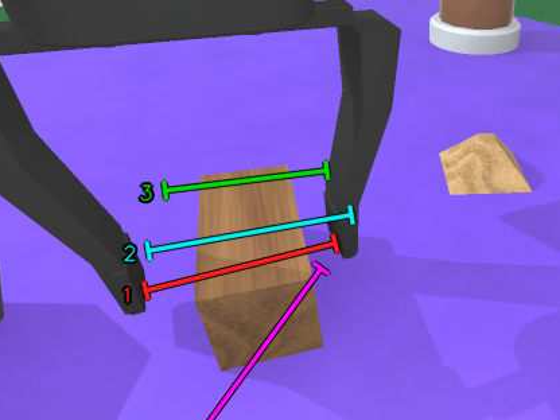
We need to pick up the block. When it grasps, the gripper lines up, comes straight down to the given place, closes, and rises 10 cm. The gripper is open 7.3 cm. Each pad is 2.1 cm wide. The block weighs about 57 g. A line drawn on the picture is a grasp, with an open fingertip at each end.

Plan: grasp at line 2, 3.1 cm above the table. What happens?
It's held firmly, and lifts cleanly.
